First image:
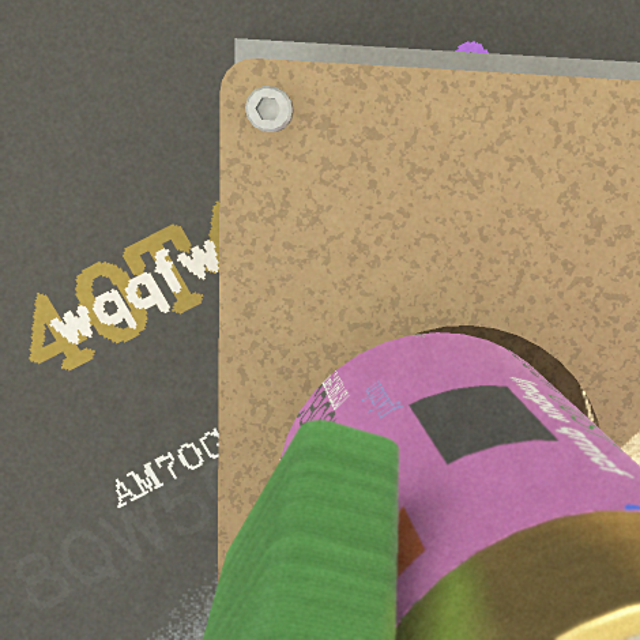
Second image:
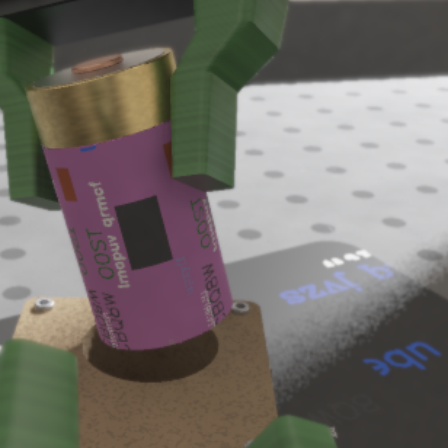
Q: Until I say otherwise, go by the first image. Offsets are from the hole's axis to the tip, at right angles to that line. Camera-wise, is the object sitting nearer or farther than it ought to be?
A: nearer

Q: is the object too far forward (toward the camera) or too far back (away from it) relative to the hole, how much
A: too far forward, 0.8 mm

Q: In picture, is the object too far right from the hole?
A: No

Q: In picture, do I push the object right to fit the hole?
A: Yes

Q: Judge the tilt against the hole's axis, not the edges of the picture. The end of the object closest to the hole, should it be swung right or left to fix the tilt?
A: It should be swung right.

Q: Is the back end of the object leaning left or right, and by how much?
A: Right, 15°

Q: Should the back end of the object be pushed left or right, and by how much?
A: Left, 15°

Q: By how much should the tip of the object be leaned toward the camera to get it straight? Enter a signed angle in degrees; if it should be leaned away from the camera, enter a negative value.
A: -5°
